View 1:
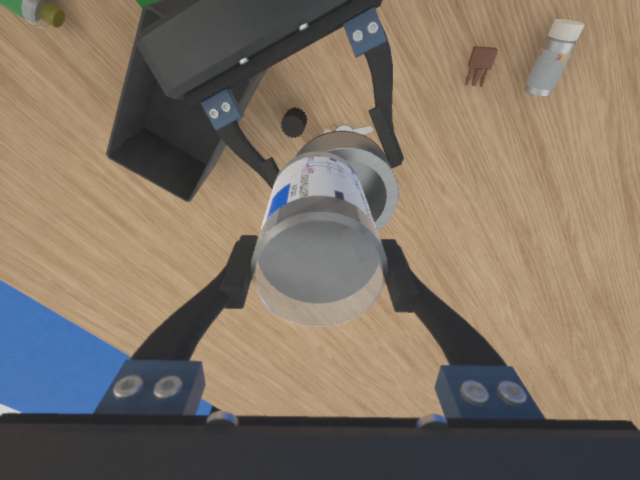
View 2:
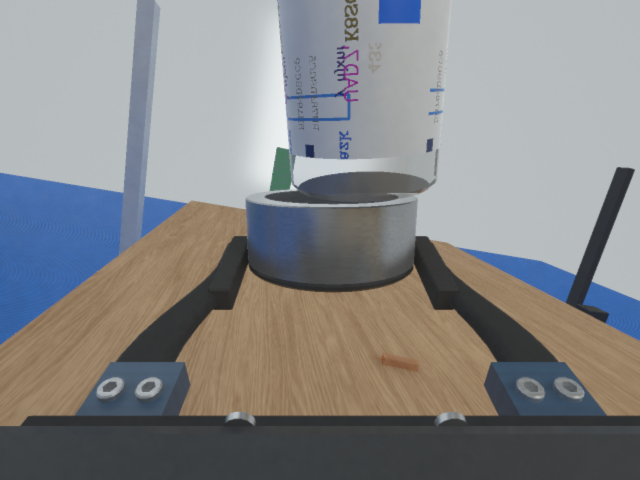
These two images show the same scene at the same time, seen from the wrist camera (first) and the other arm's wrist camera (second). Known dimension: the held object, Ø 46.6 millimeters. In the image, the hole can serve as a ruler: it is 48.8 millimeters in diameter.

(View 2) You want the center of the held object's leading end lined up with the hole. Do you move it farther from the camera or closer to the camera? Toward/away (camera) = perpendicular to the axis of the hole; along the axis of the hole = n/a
farther
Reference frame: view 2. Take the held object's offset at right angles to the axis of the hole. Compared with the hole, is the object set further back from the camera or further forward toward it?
Further forward
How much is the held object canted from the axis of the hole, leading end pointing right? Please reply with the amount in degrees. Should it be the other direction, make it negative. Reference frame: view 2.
2
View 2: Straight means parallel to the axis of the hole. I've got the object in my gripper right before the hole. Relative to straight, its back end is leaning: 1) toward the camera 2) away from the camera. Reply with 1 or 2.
1
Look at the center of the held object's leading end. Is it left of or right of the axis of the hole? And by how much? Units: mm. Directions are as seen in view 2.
10.9 mm right
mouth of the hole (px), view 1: (343, 200)
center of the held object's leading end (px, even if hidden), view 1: (317, 193)
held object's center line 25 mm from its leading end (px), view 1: (317, 212)
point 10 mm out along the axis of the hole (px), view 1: (345, 210)
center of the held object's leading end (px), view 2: (362, 184)
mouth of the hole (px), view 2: (331, 195)
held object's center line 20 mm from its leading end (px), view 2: (362, 120)
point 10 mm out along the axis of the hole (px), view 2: (331, 168)
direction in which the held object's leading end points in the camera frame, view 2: [0.05, 0.93, 0.37]
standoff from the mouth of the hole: 5.2 mm
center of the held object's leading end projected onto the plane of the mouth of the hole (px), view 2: (362, 199)
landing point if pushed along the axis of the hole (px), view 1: (317, 189)
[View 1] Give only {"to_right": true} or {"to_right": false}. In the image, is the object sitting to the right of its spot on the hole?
{"to_right": false}
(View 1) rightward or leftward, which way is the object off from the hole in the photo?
leftward
